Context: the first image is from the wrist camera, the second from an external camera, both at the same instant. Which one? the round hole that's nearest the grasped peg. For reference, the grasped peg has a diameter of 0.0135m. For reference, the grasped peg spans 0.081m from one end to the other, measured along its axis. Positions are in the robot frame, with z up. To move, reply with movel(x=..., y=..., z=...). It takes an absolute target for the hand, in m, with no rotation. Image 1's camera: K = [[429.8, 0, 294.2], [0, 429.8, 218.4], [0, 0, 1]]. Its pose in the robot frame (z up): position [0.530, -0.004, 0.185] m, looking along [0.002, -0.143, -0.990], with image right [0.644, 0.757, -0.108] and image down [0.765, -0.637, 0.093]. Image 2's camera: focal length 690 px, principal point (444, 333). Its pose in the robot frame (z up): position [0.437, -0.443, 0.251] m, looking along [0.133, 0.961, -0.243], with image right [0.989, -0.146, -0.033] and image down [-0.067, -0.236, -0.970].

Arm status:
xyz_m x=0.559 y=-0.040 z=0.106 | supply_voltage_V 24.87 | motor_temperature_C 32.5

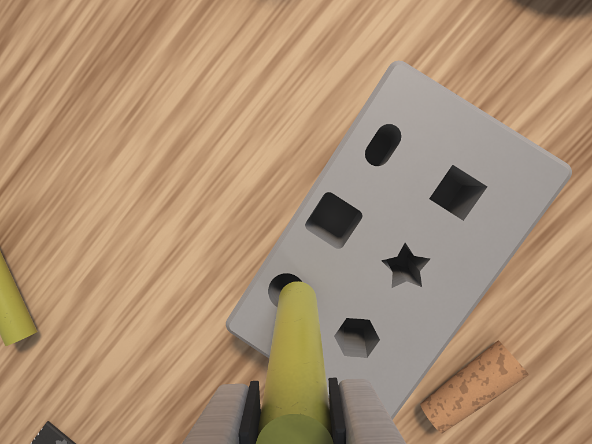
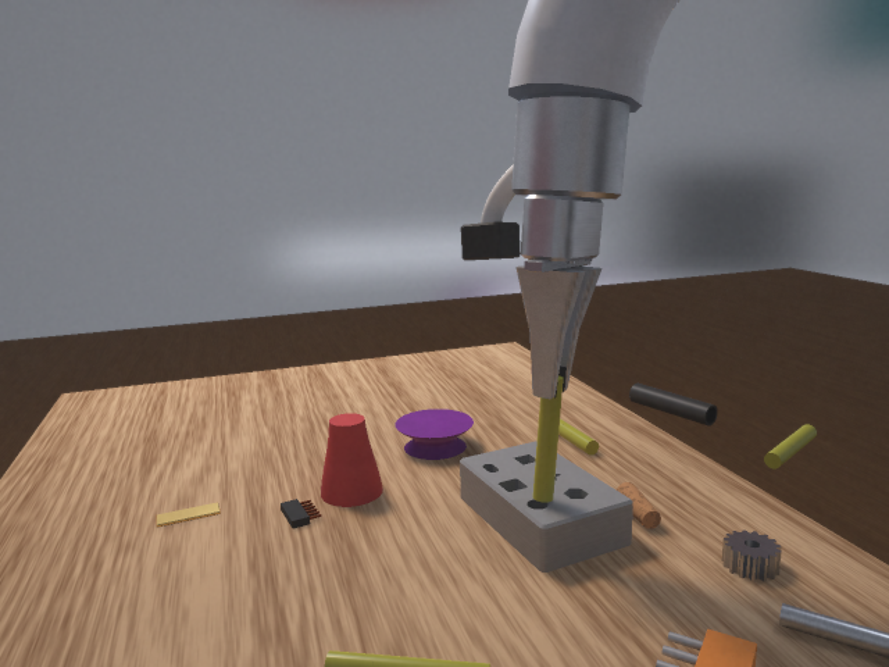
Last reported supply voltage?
24.87 V
